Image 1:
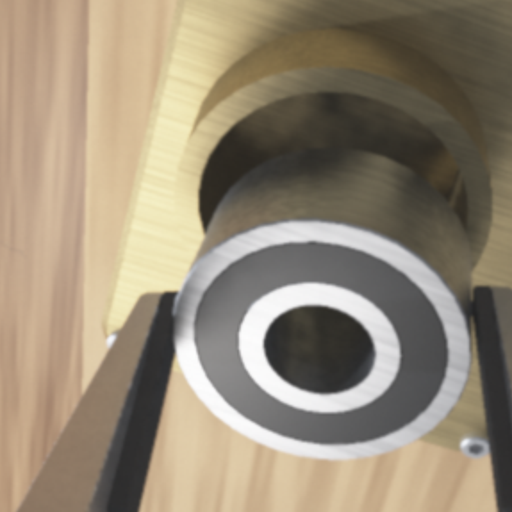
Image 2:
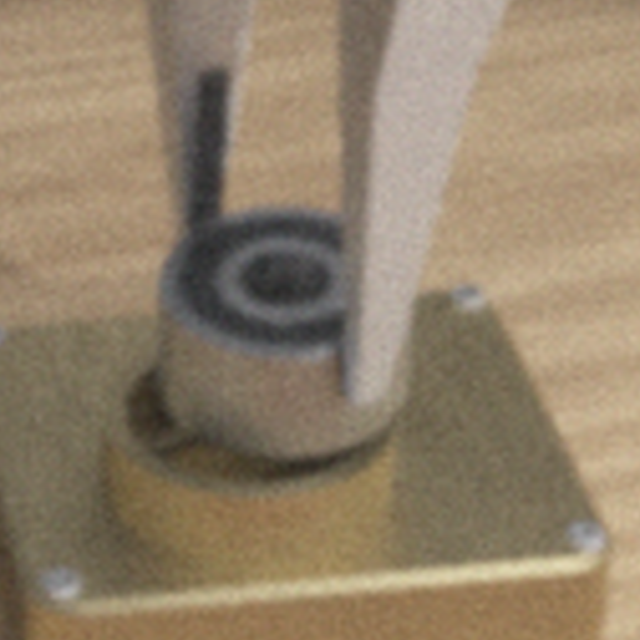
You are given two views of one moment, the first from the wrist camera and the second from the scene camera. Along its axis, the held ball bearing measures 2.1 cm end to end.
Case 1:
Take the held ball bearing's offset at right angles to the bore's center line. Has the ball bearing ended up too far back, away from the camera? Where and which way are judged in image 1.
Yes
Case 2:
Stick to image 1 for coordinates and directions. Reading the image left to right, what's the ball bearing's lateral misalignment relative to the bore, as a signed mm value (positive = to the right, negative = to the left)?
+1.8 mm
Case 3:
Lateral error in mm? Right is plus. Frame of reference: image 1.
1.8 mm
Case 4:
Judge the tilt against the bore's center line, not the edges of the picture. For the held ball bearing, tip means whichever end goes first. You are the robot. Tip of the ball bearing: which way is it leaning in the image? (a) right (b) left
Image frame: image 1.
a
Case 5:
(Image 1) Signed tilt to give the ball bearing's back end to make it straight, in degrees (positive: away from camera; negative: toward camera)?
+4°
